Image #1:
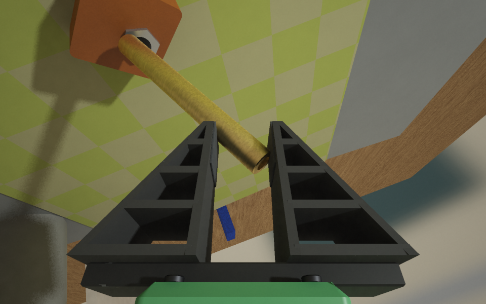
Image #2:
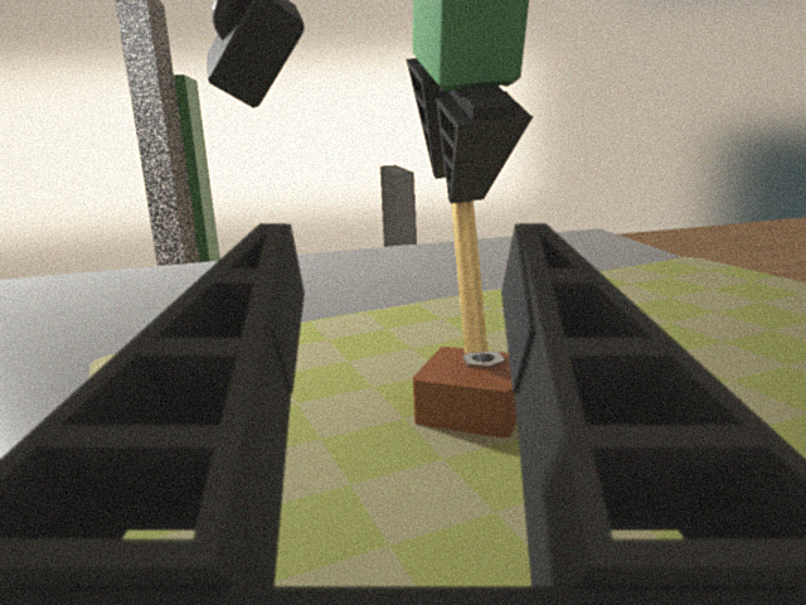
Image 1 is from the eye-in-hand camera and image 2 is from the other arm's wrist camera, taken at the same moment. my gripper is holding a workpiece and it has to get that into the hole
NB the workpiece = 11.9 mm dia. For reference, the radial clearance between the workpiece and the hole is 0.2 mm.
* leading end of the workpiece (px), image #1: (128, 44)
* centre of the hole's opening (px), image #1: (140, 46)
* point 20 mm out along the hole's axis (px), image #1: (145, 66)
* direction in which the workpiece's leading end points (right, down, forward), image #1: [-0.70, -0.62, 0.35]
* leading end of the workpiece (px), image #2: (476, 352)
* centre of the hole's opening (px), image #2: (483, 357)
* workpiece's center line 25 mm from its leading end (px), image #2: (471, 303)
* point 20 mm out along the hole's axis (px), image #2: (483, 321)
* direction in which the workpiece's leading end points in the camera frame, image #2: [0.08, 0.99, -0.11]
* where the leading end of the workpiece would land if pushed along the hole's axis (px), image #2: (476, 362)
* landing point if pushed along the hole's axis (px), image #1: (127, 39)
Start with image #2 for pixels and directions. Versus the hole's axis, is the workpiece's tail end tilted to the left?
yes
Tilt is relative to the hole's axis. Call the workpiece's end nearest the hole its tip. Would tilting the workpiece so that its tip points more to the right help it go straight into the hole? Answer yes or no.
no
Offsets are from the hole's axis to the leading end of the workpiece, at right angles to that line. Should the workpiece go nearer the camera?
No
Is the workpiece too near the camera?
Yes
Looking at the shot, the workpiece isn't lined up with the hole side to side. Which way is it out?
Left
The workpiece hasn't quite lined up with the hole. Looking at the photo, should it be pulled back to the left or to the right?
It should be pulled back to the right.
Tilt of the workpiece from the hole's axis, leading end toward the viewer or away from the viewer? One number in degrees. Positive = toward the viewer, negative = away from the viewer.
23
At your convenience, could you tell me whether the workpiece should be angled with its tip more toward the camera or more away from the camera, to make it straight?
Away
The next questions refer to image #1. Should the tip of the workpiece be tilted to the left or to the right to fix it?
The tip should be tilted to the right.
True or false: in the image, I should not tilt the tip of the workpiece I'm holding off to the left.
True
